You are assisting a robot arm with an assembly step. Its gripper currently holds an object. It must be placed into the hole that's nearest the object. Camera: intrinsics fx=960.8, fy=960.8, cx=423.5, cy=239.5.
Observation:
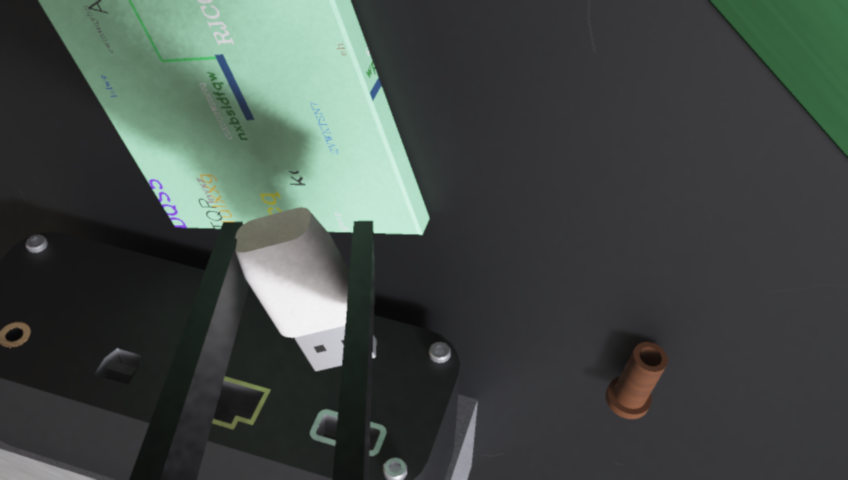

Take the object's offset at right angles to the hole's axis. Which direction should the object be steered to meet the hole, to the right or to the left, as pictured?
It should be steered to the left.

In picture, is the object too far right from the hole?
Yes

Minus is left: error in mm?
0.9 mm

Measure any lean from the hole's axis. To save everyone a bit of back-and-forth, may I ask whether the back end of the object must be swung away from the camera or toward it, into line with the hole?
Toward

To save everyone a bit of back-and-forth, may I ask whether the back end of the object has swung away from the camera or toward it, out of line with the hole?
Away

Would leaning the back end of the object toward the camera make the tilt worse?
No

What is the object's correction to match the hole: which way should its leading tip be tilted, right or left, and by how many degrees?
Left, 18 degrees

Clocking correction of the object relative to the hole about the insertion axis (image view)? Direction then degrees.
CW 19 deg

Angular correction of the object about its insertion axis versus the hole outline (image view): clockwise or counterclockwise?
clockwise
